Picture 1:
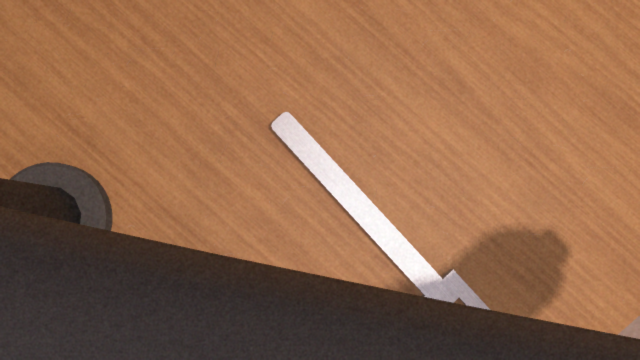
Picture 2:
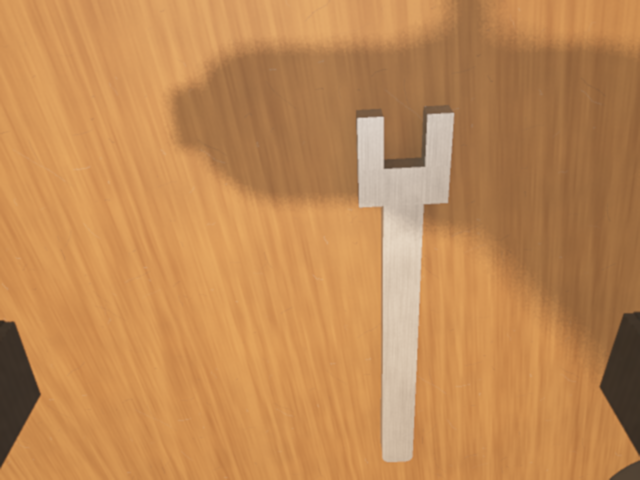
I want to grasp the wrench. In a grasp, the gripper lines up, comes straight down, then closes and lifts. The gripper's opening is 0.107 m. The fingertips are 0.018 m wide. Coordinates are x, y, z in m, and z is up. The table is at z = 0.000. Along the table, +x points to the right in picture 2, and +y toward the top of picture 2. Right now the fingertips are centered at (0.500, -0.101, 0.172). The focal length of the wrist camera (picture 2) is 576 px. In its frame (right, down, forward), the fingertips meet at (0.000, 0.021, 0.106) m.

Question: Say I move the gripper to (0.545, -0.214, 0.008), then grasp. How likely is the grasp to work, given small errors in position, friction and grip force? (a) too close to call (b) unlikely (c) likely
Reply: c
